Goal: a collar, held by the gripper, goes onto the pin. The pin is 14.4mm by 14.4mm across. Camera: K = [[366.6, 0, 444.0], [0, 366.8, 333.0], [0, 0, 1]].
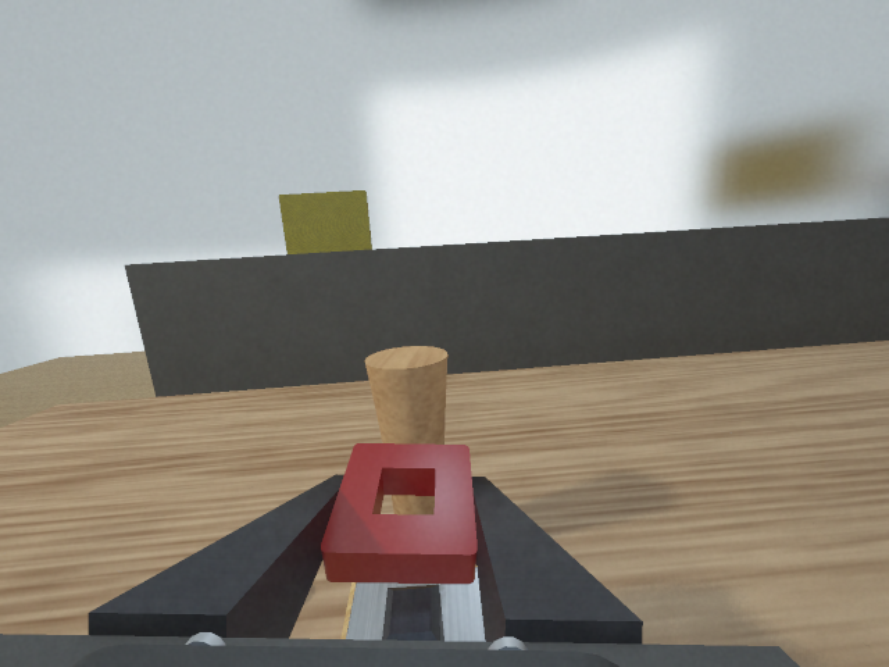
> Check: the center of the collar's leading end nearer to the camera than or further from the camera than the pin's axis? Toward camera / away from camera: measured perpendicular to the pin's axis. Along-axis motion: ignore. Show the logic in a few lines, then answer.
Leading end at (407, 518), pin at (411, 609)
Gap along the axis ≈ 16.1 mm
Pushed straight on, it lands at (412, 557)
Its miss has a component of 50.3 px further from the camera
Scale that way ≈ 3.62 px/mm
Offset = 50.3 / 3.62 = 13.9 mm
Answer: Further

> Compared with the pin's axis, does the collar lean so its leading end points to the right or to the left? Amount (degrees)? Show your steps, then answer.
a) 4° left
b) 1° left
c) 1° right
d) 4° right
Leading end at (407, 518)
10 mm back along its center line: (406, 491)
If it were straight, that would be at (403, 490)
The difference has a component of 2.6 px to the right
At about 3.85 px/mm, that's 2.6 / 3.85 = 0.7 mm
Its tail end leans asin(0.7 / 10) = 4° that way, so its leading end points to the left
Answer: a

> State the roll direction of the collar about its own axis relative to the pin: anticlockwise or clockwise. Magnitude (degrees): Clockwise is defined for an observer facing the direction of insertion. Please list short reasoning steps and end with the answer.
Across its leading end, its midline runs from (343, 517) to (470, 519)
Matched to the pin, that would run from (342, 519) to (470, 517)
So it's rolled about 2° clockwise
Answer: 2° clockwise

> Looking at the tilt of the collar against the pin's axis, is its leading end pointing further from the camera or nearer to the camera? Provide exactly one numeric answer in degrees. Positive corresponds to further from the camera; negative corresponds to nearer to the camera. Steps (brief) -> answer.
If it were straight, the collar would be seen about 41° from end-on
It's seen about 39° from end-on
Its tail end leans 41 - 39 = 2° nearer to the camera, so its leading end points further from the camera
Answer: 2

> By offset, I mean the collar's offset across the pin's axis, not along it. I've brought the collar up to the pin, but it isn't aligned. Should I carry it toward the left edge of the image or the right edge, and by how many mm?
The left edge, 2.3 mm

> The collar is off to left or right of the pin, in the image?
Right

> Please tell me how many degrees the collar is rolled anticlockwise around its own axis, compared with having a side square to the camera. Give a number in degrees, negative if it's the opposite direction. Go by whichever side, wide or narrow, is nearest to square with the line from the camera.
-7

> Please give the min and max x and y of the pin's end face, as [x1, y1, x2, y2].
[389, 587, 431, 634]

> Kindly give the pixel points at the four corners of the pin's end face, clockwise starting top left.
(393, 590), (431, 587), (431, 631), (389, 634)

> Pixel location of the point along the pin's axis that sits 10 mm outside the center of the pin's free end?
(407, 584)
